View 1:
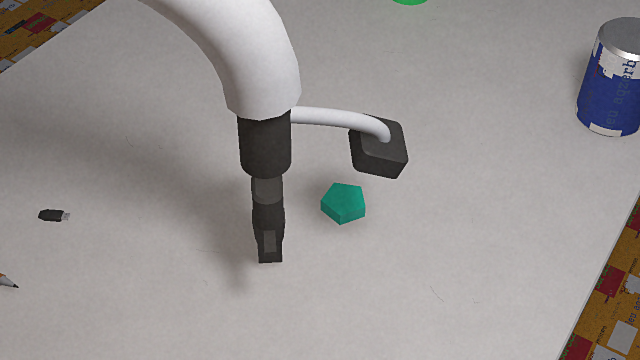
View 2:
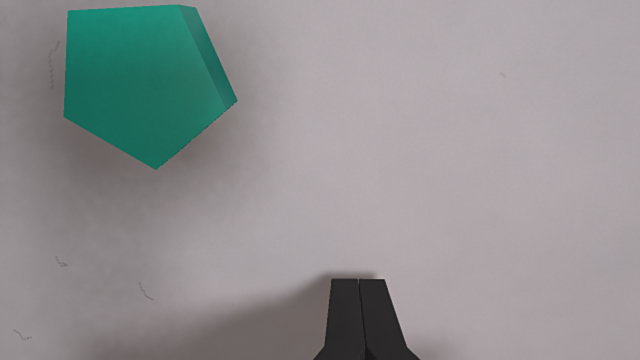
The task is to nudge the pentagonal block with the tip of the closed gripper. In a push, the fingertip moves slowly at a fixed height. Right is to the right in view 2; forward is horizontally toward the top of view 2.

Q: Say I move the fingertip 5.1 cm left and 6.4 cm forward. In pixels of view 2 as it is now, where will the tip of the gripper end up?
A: (185, 119)

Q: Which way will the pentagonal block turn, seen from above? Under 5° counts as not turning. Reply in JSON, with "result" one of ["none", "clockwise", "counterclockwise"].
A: {"result": "none"}
